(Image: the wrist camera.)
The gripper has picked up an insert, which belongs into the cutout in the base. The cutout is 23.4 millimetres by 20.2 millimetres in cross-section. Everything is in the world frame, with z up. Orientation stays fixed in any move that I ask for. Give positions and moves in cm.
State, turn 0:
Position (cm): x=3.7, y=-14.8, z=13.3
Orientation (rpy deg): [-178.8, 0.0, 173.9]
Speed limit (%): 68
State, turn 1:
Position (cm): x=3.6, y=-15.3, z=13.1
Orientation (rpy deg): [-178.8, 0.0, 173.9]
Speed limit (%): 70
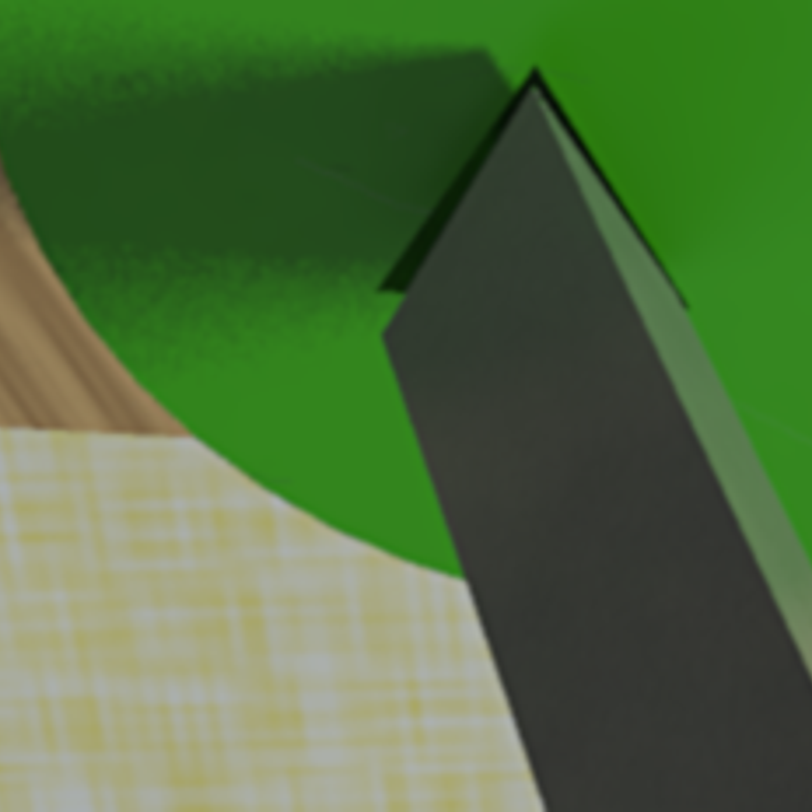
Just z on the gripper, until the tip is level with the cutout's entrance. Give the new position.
x=3.6, y=-15.3, z=12.6
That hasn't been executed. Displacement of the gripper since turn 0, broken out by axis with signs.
x=-0.1, y=-0.5, z=-0.2
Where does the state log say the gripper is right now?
x=3.6, y=-15.3, z=13.1
